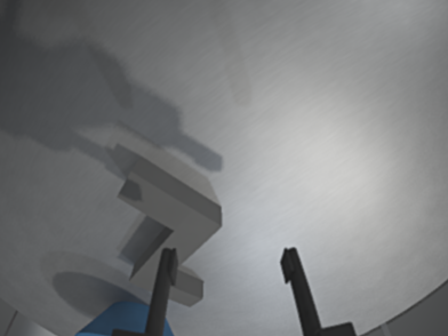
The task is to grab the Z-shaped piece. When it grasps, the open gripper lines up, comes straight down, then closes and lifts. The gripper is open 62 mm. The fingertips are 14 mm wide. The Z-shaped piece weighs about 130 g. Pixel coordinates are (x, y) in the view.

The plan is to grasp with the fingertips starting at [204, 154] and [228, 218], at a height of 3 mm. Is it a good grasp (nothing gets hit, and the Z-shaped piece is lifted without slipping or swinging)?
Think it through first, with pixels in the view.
Way in: clear.
The fingers overlap it by 22 mm from their tips.
They only catch its edge, so the first finger pushes it aside.
Answer: No
